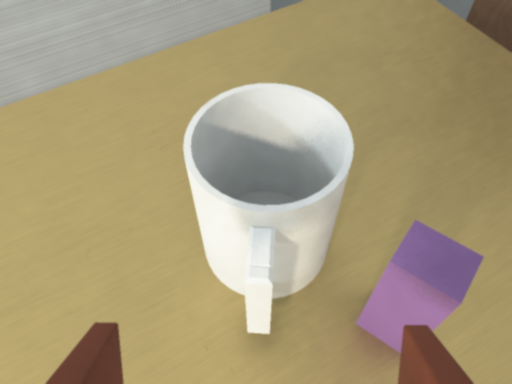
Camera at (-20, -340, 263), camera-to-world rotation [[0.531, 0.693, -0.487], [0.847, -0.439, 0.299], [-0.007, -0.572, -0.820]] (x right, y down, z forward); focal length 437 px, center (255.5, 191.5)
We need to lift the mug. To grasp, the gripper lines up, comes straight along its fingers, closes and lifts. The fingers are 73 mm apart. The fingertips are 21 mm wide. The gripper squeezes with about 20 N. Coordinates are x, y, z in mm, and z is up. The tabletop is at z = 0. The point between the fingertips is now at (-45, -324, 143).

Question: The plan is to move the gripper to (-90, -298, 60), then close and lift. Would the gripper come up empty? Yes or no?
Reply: No

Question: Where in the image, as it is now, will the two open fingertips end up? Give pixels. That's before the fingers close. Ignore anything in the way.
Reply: (179, 292) and (329, 293)

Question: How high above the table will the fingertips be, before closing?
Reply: 60 mm

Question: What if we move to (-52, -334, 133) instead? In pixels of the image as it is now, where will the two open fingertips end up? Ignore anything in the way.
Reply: (86, 365) and (344, 368)

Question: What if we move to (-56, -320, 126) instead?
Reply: (134, 334) and (368, 336)
